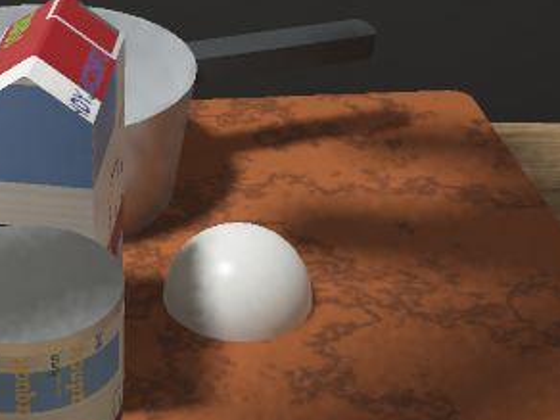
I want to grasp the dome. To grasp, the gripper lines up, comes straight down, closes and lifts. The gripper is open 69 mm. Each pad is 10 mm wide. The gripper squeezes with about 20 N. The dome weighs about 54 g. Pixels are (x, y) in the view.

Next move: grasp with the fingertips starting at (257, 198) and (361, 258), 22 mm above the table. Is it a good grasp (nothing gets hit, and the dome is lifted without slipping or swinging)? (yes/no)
no
